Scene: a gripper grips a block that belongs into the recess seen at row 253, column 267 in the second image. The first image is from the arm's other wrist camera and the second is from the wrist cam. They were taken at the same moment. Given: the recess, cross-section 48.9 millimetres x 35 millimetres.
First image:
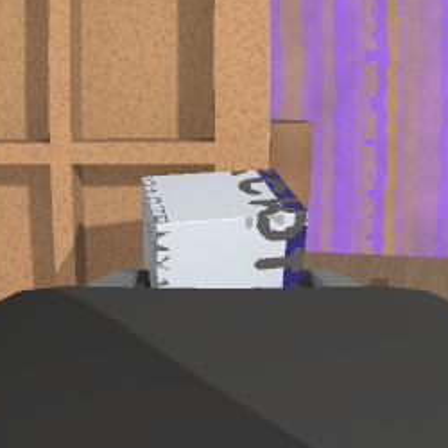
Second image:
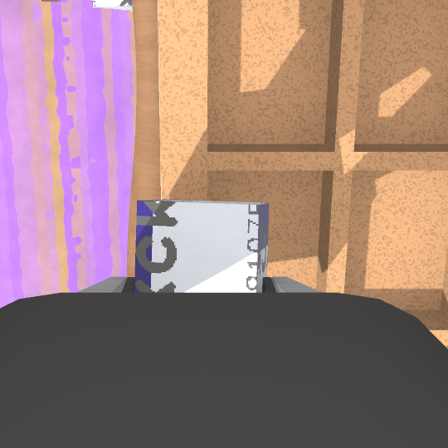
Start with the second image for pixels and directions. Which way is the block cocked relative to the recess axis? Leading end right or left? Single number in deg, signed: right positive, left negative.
+10
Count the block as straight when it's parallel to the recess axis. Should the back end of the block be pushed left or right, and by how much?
Right, 10°
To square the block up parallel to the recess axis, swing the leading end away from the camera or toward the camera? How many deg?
toward, 17 degrees
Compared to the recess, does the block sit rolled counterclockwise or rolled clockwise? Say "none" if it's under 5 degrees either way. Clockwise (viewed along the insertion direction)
none
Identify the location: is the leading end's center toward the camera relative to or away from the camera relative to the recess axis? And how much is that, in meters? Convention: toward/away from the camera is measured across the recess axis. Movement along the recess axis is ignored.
away, 0.0006 m
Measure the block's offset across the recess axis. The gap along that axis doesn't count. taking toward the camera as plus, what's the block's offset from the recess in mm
-0.6 mm
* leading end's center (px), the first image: (207, 259)
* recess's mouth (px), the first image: (143, 262)
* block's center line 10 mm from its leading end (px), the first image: (216, 281)
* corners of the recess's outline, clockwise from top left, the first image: (71, 164), (214, 164), (215, 354), (80, 351)
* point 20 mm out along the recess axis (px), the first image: (132, 287)
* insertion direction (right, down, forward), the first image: [0.00, -0.11, 0.99]
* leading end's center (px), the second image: (213, 280)
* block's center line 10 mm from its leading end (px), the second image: (205, 286)
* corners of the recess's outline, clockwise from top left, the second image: (207, 170), (333, 170), (323, 330), (206, 330)
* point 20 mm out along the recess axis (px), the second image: (277, 282)
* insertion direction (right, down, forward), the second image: [0.00, -0.24, 0.97]
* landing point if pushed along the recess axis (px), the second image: (212, 265)
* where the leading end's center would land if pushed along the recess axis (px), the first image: (208, 248)
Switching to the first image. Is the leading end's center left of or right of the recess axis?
right
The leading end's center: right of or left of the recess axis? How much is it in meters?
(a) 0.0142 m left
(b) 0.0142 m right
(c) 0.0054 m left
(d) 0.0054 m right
b
